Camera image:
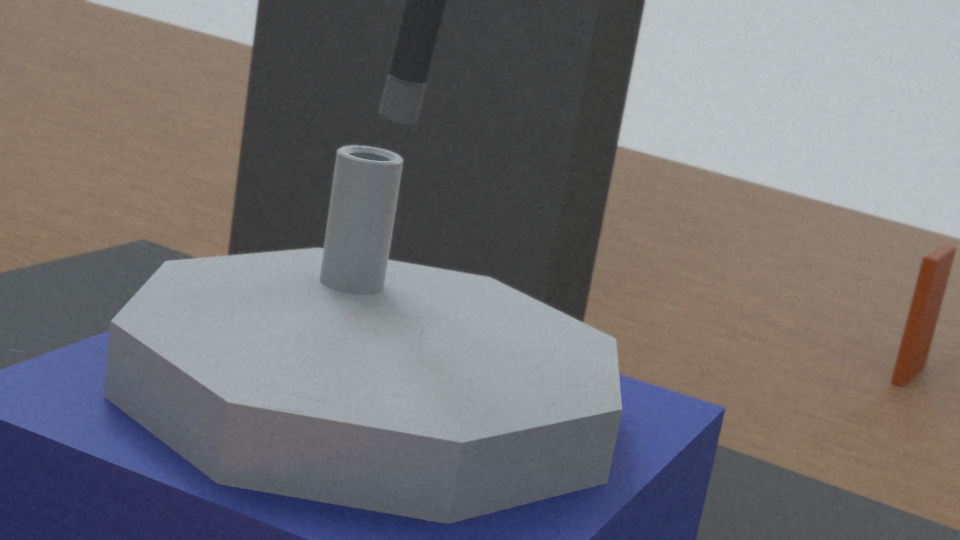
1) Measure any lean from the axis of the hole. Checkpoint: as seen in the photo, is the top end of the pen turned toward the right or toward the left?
right
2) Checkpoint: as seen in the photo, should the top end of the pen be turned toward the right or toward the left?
left
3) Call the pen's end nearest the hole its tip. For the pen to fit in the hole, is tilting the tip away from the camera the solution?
No
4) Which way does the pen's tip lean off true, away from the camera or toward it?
Away
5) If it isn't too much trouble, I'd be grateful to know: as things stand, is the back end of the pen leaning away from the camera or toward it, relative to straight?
Toward
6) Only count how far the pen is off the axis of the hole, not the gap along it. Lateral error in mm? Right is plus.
4.6 mm
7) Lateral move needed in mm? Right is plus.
-4.6 mm
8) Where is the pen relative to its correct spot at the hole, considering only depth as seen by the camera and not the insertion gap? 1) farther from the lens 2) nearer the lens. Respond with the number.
2
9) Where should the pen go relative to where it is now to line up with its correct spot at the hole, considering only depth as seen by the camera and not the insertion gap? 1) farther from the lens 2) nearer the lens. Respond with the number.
1
